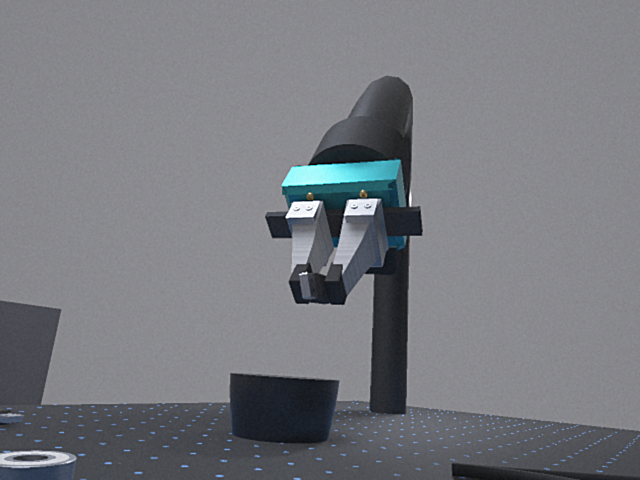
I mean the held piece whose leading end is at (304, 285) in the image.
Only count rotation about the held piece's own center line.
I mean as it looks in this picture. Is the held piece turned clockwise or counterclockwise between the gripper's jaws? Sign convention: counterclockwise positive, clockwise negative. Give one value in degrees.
12

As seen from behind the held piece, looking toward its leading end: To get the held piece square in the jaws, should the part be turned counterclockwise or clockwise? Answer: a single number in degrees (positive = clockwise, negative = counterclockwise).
-12
